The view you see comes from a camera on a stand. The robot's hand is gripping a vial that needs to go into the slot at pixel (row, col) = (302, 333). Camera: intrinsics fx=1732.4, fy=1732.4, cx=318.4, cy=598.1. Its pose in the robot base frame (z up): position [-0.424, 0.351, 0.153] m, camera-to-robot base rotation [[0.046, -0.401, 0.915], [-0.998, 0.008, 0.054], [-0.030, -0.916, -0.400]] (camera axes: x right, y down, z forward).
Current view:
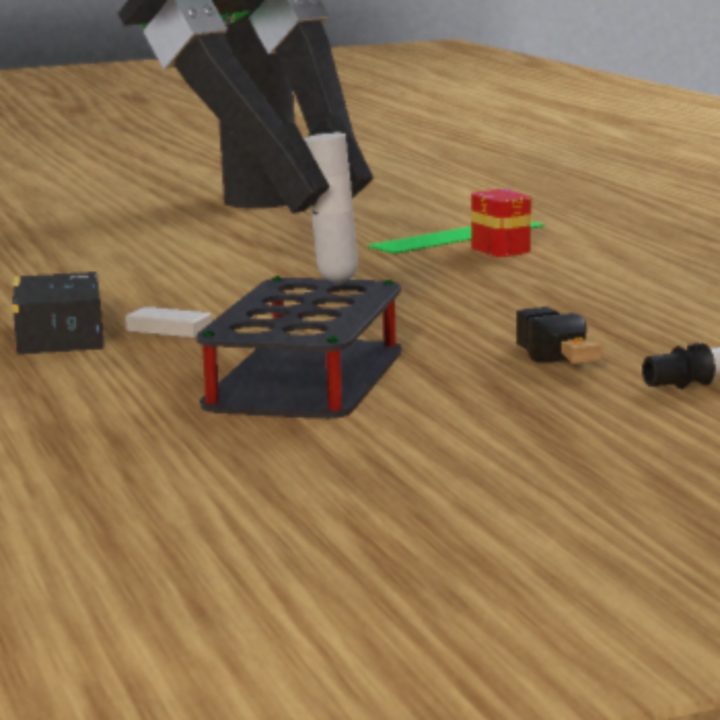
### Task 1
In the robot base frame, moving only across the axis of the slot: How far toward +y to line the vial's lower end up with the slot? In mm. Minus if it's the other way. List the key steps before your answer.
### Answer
Move to the right ≈ -2.7 mm, along [0.04, -1.00, 0.00]
Move further from the camera ≈ -11.0 mm, along [1.00, 0.04, 0.00]
y: -2.7 × -1.0 + -11.0 × 0.04 = 2.3 mm
Answer: 2.3

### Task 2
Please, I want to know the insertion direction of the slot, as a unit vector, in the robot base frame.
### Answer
[0.00, 0.00, -1.00]

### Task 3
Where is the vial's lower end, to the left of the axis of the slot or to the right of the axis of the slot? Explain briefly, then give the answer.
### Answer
Lower end at (339, 282), slot at (333, 302)
Gap along the axis ≈ 5.0 mm
Pushed straight in, it lands at (340, 294)
Its miss has a component of 7.2 px to the right
Scale that way ≈ 2.65 px/mm
Offset = 7.2 / 2.65 = 2.7 mm
Answer: right

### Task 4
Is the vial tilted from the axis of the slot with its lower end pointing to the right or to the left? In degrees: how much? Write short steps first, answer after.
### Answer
Lower end at (339, 282)
50 mm back along its center line: (325, 147)
If it were straight, that would be at (336, 147)
The difference has a component of 11.2 px to the left
At about 2.72 px/mm, that's 11.2 / 2.72 = 4.1 mm
Its top leans asin(4.1 / 50) = 5° that way, so its lower end points to the right
Answer: 5° right

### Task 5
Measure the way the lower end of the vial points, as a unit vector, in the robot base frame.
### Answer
[-0.01, -0.08, -1.00]
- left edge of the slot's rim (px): (311, 302)
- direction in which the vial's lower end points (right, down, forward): [0.11, 0.92, 0.38]
